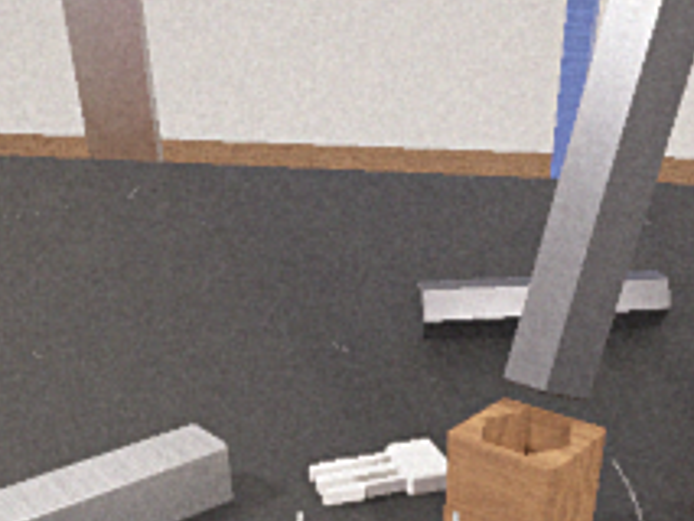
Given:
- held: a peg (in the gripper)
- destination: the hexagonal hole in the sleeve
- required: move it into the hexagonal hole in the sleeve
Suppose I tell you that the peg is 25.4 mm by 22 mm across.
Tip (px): [545, 388]
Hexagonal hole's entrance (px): [527, 431]
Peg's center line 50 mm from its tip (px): [604, 188]
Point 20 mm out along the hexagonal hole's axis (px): [534, 356]
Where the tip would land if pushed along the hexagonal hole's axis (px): [543, 408]
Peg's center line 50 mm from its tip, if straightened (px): [566, 186]

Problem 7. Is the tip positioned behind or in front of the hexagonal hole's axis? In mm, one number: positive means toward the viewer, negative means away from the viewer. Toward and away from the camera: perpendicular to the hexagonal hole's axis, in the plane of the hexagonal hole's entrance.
-14.5

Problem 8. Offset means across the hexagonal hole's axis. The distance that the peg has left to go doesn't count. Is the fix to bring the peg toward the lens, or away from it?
Toward the lens, 14.5 mm.

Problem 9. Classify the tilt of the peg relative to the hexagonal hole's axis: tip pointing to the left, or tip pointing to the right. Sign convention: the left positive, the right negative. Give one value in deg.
11

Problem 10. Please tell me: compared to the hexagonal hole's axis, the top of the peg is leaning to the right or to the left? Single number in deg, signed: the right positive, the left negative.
11

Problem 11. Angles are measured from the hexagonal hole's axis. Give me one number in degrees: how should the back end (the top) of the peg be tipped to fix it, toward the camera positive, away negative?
+17°

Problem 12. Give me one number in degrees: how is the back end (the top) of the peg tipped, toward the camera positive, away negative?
-17°
